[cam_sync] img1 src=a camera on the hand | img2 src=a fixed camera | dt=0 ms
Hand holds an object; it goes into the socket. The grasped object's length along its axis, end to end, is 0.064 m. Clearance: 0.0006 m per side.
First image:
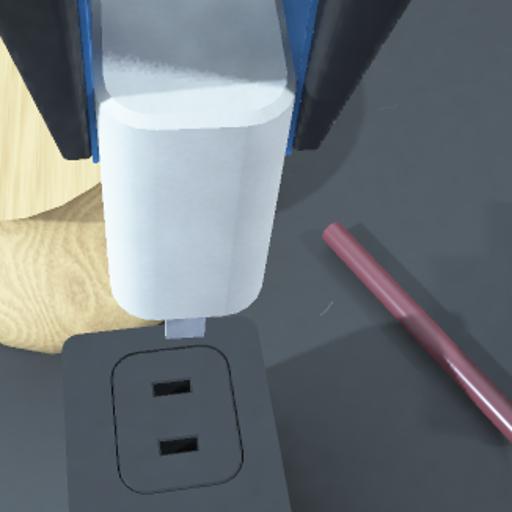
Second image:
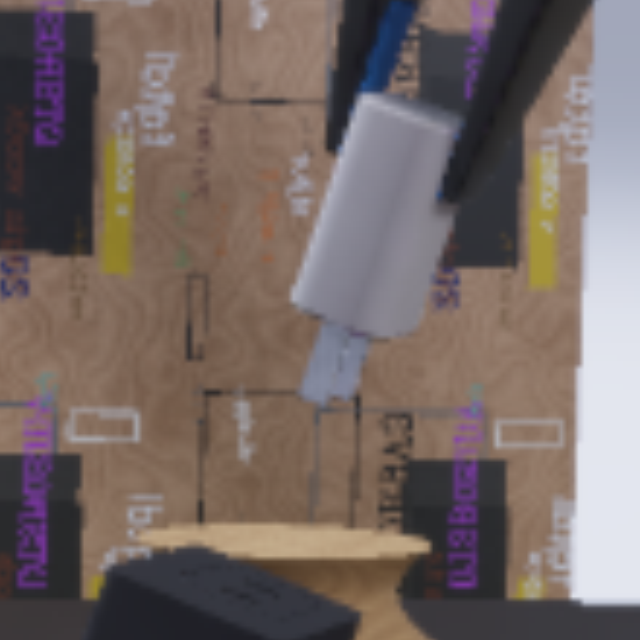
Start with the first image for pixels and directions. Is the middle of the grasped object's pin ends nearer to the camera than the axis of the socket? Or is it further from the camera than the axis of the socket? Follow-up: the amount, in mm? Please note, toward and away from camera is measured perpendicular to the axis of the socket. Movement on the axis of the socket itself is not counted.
further, 0.4 mm
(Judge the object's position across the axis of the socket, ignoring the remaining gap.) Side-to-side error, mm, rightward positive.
1.3 mm
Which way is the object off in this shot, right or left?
It's off to the right.
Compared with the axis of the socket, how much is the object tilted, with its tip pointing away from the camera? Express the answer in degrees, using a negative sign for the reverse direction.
3
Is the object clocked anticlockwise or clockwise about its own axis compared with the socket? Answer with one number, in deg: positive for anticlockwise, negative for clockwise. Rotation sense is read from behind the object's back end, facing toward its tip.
-3
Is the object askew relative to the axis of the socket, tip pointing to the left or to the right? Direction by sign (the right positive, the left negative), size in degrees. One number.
-1
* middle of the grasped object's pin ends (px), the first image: [181, 300]
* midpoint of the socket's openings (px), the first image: [175, 415]
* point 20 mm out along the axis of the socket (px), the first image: [175, 369]
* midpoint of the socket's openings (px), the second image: [251, 591]
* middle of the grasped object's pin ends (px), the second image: [324, 399]
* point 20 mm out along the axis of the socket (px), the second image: [281, 502]
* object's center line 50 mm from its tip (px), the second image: [401, 174]
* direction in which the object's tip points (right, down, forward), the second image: [-0.33, 0.93, 0.18]
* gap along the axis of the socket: 43.7 mm
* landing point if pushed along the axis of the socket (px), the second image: [257, 593]
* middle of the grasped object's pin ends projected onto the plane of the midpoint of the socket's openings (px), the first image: [182, 413]
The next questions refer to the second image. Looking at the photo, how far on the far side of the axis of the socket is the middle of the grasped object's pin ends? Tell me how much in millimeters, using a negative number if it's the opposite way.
-0.2
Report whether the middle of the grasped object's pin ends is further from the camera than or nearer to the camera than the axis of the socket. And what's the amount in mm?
nearer, 0.2 mm
